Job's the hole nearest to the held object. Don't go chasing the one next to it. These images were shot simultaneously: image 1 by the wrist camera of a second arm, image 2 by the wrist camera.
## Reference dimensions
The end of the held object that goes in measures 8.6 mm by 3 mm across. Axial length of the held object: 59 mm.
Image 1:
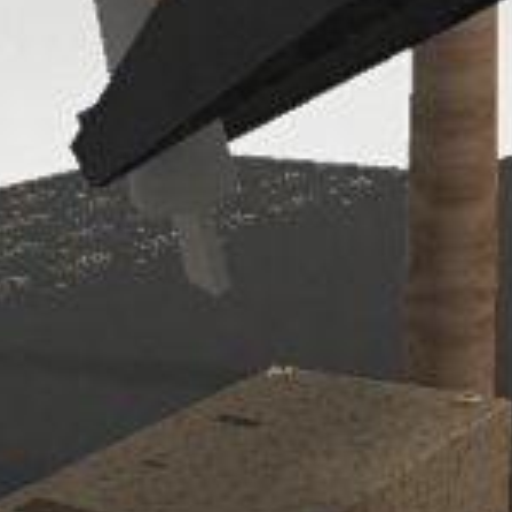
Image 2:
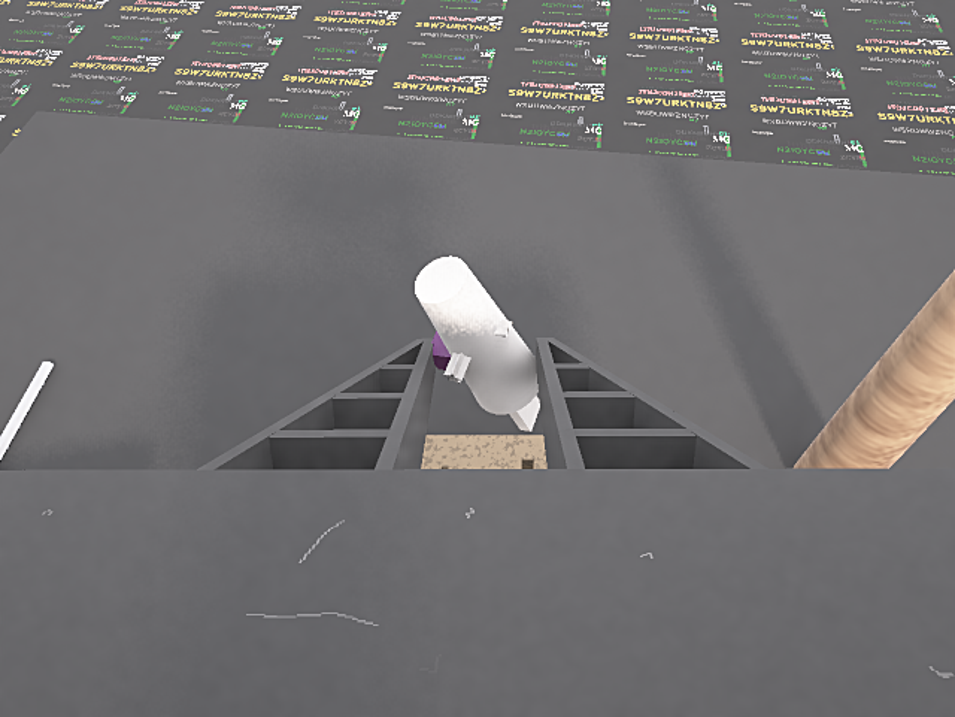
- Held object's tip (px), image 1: [209, 284]
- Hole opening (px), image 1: [237, 421]
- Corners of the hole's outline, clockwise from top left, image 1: [210, 420], [222, 414], [265, 421], [253, 428]
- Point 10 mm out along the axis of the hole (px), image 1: [235, 365]
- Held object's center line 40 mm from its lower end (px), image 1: [152, 62]
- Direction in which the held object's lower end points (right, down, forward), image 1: [0.27, 0.72, 0.64]
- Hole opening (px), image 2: [528, 473]
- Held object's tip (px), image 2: [531, 417]
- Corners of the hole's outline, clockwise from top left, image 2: [521, 459], [533, 459], [535, 488], [522, 488]
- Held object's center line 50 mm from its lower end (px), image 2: [458, 306]
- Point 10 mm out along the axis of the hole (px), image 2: [529, 457]
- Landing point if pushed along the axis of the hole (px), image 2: [528, 458]
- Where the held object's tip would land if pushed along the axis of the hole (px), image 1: [215, 417]
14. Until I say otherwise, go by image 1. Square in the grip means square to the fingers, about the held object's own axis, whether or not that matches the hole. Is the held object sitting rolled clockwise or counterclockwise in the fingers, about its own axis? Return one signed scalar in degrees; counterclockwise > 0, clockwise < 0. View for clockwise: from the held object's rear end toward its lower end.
-21
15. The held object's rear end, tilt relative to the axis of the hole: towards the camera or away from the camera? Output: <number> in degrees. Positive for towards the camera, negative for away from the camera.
17
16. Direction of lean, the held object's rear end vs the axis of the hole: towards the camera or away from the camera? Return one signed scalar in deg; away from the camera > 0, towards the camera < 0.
-17
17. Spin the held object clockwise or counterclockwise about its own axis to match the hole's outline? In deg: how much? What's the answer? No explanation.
Counterclockwise, 21°
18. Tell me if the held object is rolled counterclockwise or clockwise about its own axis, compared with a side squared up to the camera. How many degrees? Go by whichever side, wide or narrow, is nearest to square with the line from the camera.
Hard to tell from this view: somewhere between 6° counterclockwise and 38° counterclockwise. I'd look again from closer, or from another side.
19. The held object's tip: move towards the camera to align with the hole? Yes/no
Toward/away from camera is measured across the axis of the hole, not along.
Yes
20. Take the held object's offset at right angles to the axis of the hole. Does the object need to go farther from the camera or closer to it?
Closer to the camera, by 2.9 mm.
